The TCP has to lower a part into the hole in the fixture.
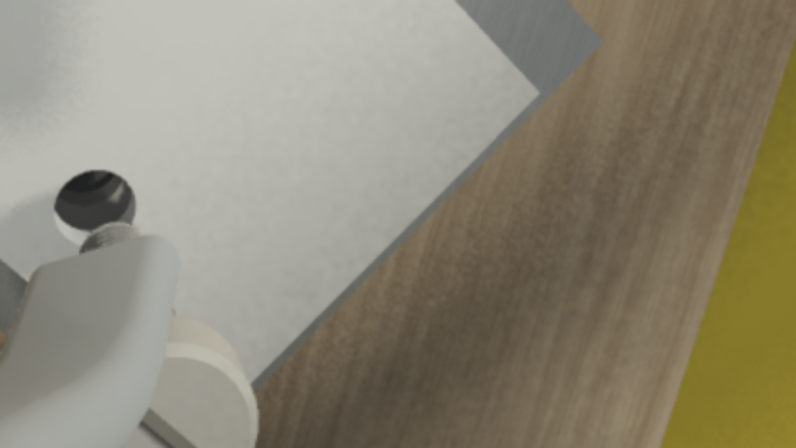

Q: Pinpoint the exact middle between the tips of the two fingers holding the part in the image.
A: (146, 361)
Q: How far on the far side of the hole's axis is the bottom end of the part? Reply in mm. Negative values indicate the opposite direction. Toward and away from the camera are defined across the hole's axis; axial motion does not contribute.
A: 2.9
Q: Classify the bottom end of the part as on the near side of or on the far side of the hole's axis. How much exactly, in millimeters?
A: 2.9 mm to the far side
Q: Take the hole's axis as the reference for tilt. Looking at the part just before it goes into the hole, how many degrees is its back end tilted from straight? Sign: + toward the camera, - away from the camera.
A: +2°
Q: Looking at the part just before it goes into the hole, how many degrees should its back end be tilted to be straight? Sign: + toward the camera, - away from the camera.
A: -2°
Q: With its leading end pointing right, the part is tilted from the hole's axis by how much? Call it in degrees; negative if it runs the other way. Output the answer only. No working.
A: -1
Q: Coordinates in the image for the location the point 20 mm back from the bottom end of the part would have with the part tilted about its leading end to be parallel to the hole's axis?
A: (132, 328)
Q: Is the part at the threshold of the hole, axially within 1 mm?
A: No
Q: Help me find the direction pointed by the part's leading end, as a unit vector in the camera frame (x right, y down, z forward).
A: [-0.25, -0.16, 0.96]
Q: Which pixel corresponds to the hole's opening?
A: (95, 208)
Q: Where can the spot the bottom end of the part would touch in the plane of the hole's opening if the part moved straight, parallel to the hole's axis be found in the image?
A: (107, 225)
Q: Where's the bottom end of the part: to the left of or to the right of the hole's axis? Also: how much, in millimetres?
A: 1.1 mm right
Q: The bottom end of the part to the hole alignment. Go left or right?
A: Left
